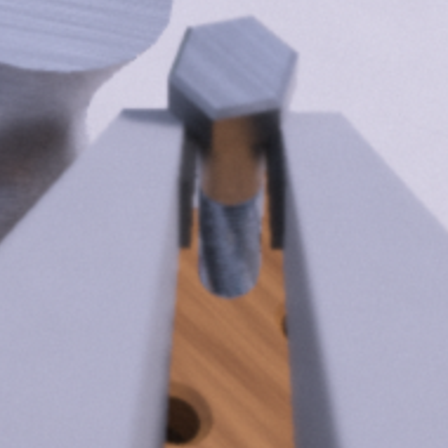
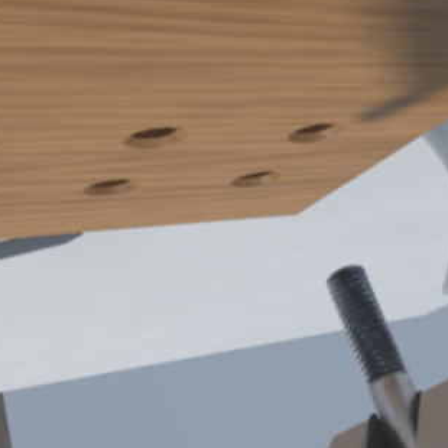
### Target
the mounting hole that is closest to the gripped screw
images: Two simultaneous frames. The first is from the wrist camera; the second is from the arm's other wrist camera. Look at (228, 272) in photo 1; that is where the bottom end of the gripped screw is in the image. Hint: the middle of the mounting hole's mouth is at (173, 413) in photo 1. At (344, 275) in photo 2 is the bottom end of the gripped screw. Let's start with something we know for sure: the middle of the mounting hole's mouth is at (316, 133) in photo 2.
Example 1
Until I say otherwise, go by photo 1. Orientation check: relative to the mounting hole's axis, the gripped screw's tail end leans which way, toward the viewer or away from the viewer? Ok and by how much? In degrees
toward, 19°
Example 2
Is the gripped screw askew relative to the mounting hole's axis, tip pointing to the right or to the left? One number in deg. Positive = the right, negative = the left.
10
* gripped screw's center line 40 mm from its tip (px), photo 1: (232, 91)
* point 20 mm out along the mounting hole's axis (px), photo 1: (211, 316)
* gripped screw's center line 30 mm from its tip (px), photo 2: (403, 418)
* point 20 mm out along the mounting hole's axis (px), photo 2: (337, 235)
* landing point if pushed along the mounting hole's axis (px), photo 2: (316, 134)
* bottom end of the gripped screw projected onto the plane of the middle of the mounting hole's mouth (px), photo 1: (175, 408)
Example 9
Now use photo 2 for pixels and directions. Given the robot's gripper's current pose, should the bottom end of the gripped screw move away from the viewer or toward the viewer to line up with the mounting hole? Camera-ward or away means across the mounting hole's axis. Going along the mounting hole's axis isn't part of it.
toward
